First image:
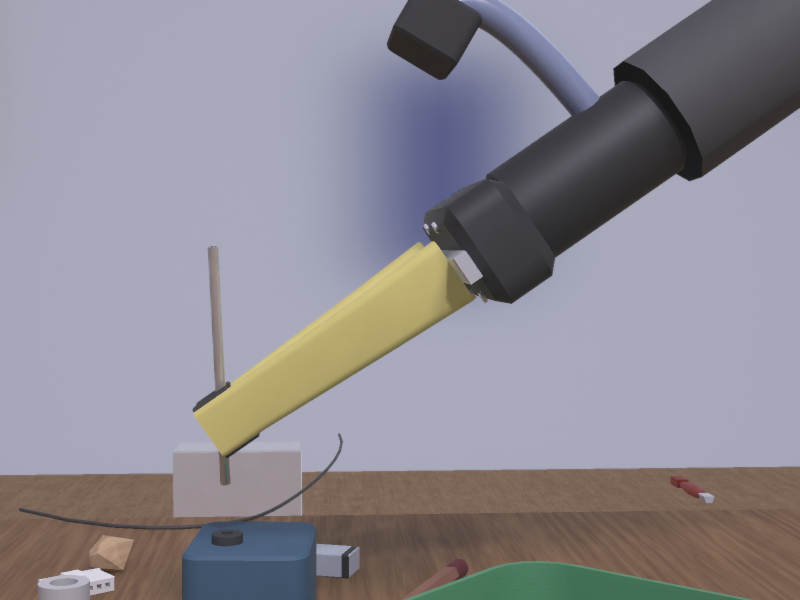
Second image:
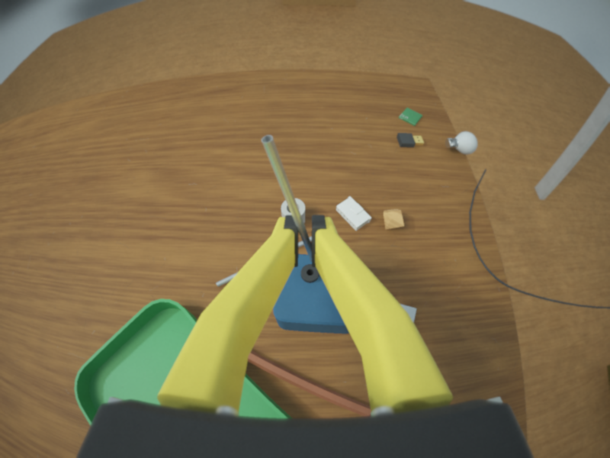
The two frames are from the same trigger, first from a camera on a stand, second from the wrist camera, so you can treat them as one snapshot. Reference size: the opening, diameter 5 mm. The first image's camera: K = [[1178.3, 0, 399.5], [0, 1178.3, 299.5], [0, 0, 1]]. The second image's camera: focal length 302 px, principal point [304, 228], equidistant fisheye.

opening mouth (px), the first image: [227, 532]
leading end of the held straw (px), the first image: [225, 483]
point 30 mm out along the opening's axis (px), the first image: [226, 462]
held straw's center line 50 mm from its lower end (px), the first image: [219, 370]
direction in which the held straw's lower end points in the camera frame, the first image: [0.01, 0.97, 0.24]
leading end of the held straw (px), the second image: [313, 259]
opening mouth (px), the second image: [310, 272]
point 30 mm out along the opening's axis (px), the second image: [310, 254]
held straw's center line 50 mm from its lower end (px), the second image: [296, 216]
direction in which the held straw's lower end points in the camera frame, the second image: [0.19, 0.52, 0.83]
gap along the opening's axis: 20.8 mm
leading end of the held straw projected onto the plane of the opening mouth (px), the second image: [312, 271]
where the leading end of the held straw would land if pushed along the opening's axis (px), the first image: [225, 531]
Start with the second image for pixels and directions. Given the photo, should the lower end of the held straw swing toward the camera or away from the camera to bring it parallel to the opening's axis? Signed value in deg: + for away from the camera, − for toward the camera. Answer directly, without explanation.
1
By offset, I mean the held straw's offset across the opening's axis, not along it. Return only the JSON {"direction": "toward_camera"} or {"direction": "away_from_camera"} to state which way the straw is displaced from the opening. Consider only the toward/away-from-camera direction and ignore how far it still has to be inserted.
{"direction": "away_from_camera"}
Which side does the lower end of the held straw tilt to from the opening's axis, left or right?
right
